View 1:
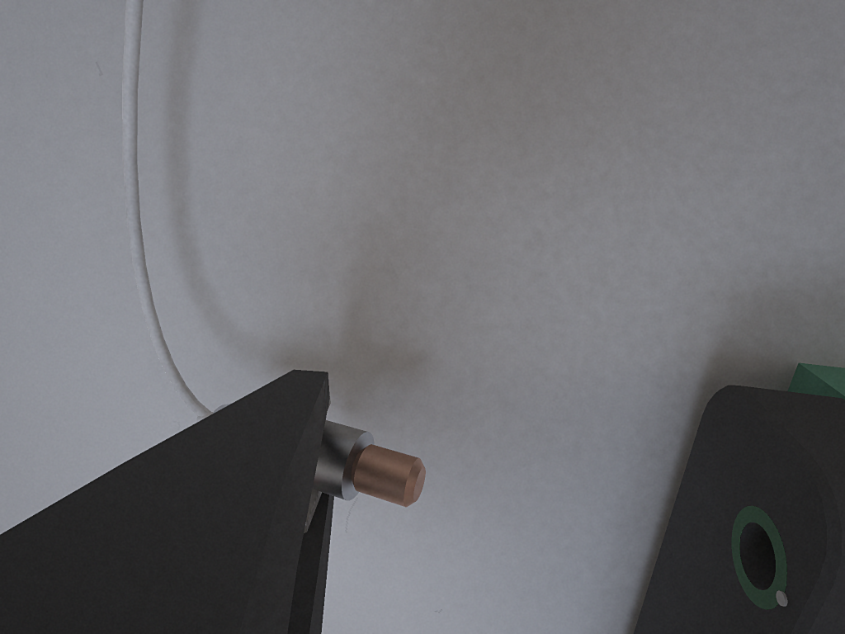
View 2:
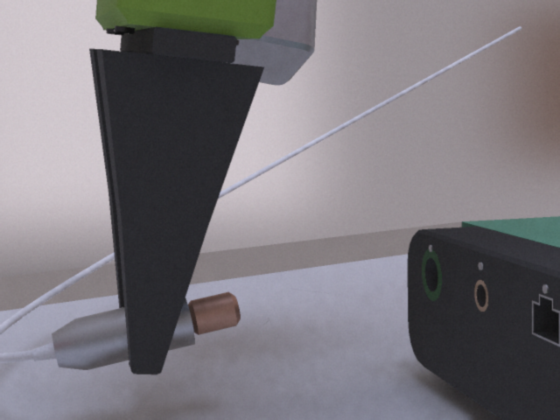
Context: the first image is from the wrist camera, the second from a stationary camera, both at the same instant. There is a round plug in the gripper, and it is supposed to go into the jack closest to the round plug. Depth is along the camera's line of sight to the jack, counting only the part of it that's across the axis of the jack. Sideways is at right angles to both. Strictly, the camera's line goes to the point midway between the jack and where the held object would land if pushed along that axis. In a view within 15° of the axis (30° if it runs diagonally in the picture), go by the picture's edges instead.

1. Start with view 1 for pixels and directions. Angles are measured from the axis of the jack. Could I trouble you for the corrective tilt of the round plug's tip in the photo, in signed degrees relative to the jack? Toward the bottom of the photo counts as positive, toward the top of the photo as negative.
-7°

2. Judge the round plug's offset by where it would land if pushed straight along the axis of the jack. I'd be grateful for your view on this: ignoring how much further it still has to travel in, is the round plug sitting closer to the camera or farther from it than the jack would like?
farther

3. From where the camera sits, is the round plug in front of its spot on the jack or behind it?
behind

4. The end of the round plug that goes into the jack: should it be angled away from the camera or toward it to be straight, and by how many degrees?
Away from the camera, 7°

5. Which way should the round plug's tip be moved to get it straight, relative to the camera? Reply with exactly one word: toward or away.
away

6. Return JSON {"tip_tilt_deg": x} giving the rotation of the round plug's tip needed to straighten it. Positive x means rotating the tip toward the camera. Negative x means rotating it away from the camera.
{"tip_tilt_deg": -7}

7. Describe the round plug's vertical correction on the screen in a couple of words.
Move it down

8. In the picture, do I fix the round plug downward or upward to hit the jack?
Fix it downward in the picture.

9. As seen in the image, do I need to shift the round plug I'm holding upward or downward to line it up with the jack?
downward
